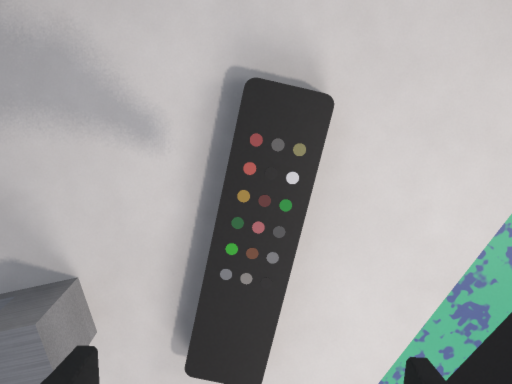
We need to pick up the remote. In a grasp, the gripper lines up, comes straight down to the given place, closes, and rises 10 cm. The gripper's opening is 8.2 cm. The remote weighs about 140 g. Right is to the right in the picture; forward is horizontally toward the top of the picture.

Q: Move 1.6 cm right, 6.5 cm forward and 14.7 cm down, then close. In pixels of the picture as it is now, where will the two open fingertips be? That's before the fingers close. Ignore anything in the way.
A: (210, 97) and (361, 102)

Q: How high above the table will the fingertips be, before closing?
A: 1.2 cm

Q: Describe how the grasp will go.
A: It's held firmly, and lifts cleanly.
